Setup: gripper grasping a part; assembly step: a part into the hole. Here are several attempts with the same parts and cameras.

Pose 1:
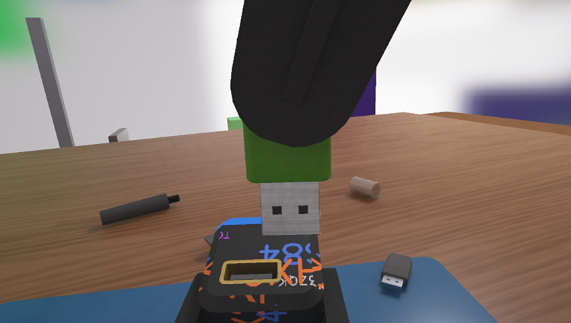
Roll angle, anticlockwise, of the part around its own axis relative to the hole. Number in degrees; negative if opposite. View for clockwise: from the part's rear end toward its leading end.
-1
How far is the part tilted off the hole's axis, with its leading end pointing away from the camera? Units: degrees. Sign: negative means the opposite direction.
-18
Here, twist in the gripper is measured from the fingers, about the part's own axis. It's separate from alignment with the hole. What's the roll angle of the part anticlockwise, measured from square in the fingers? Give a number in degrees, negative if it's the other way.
0
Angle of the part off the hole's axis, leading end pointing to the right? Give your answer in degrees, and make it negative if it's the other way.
-2
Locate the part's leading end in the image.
(291, 230)
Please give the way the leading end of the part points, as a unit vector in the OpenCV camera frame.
[0.04, 0.97, 0.23]

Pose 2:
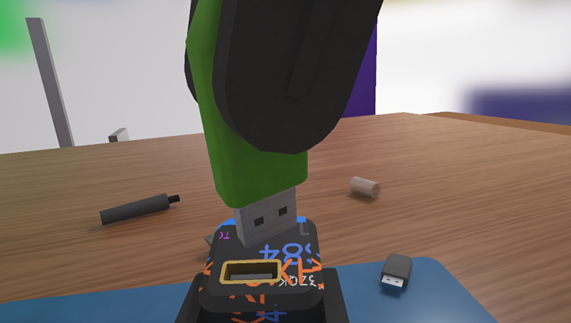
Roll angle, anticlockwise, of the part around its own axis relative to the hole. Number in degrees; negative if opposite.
31
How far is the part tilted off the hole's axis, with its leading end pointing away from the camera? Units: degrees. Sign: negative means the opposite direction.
1
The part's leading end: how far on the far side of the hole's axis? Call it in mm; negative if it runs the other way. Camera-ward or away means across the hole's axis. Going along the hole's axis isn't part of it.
-1.1
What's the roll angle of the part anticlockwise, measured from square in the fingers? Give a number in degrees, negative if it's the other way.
0
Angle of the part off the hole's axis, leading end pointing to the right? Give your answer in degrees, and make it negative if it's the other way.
0
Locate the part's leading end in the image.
(267, 230)
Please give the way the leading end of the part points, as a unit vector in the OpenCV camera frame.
[0.04, 0.85, 0.53]

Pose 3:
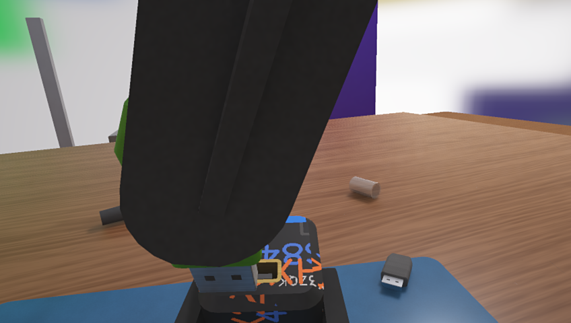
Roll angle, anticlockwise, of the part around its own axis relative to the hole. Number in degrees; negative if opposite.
0
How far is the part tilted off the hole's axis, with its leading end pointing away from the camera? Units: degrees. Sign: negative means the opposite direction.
7
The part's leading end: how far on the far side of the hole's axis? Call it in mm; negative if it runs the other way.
-3.6
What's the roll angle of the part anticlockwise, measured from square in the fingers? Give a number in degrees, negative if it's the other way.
-16
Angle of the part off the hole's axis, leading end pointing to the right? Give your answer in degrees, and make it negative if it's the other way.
2
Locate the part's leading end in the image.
(229, 282)
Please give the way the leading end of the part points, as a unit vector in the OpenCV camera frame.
[0.04, 0.78, 0.63]

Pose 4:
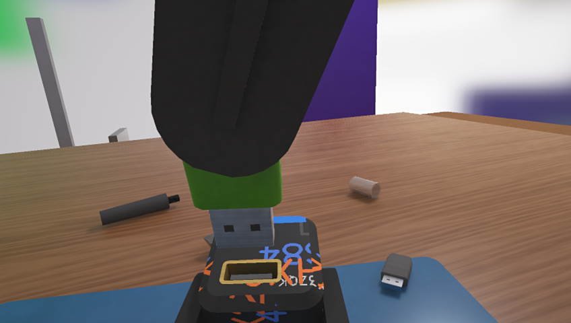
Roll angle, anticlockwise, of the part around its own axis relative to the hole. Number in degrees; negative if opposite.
0
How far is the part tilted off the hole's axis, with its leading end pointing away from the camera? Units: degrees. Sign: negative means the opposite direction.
0
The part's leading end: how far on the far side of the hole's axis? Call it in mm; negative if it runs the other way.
0.0
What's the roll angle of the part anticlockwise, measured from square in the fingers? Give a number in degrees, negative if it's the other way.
0
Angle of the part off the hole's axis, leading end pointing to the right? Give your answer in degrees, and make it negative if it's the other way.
0
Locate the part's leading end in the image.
(246, 240)
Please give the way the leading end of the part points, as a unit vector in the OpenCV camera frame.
[0.04, 0.85, 0.52]

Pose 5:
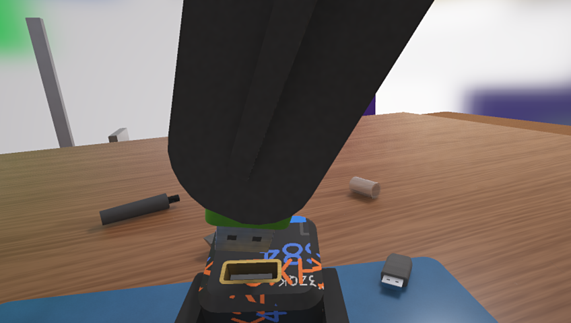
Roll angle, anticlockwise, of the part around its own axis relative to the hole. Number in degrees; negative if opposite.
4
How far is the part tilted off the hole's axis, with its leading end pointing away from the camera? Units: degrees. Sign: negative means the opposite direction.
15
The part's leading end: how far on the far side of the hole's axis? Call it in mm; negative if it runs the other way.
3.2
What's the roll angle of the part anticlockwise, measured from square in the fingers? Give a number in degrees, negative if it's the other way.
17
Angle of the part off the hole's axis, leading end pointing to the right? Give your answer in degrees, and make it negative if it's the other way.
-11
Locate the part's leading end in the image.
(242, 243)
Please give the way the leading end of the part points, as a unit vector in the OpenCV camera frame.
[-0.21, 0.71, 0.67]

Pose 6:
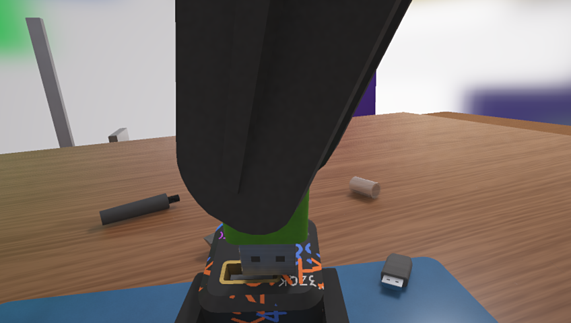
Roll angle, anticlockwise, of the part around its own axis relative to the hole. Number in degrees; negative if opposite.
0
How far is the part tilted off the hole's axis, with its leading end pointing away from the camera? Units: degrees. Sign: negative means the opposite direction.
2
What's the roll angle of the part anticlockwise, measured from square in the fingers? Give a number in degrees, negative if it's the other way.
25
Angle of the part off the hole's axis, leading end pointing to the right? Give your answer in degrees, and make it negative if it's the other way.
-2
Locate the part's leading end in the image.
(269, 267)
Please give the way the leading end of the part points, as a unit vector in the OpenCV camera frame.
[0.00, 0.84, 0.55]

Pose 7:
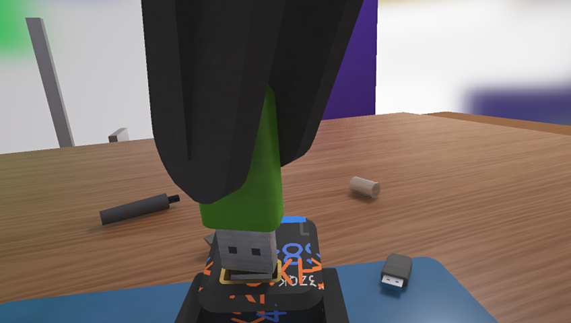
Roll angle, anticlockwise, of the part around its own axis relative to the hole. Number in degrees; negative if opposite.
-11
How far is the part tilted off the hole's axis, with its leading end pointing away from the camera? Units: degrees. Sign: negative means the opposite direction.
-10
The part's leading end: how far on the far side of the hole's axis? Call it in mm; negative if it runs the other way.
-0.1
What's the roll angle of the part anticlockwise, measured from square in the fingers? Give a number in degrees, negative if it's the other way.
28
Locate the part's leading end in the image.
(250, 265)
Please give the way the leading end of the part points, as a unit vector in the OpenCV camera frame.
[0.06, 0.93, 0.37]

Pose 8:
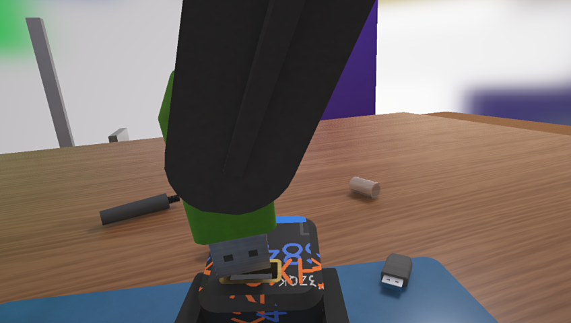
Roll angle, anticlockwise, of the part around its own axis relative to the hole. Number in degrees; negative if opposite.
11
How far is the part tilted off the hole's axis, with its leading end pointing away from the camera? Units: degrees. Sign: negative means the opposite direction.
-2
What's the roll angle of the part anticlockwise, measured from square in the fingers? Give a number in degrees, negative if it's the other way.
-1
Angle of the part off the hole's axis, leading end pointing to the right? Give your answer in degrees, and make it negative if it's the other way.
1
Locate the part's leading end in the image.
(243, 266)
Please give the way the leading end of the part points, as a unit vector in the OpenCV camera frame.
[0.06, 0.87, 0.50]
